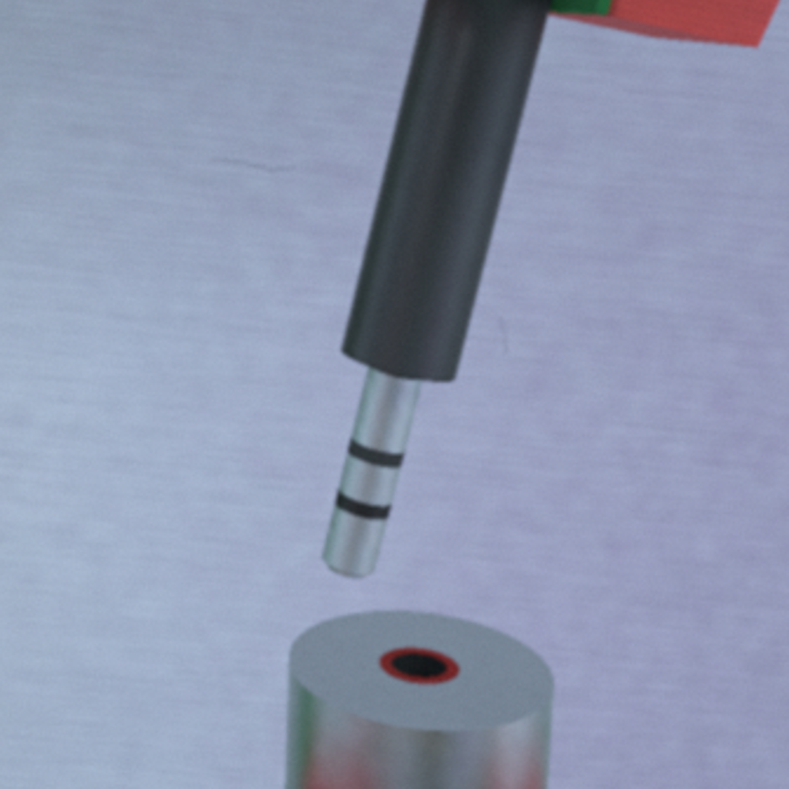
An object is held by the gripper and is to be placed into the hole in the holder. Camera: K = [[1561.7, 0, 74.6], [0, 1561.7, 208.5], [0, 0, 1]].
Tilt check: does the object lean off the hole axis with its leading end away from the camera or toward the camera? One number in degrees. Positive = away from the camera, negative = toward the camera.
-3.8
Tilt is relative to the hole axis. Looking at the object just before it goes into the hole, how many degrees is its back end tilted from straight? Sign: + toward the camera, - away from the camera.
-3.8°
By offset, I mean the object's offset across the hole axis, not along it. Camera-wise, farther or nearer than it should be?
Nearer
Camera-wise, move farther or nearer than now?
Farther
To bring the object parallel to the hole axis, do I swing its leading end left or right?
Right
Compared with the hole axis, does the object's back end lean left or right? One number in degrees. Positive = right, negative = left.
+11.2
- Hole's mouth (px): [419, 665]
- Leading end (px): [346, 570]
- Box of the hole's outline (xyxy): [390, 653, 447, 678]
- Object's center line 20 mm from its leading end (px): [420, 272]
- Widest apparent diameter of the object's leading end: 39 px
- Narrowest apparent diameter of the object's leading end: 12 px
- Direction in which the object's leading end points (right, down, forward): [-0.21, 0.97, 0.15]
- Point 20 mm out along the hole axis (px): [431, 384]
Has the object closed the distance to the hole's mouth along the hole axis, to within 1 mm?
No
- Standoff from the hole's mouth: 9.0 mm
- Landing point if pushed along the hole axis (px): [341, 700]
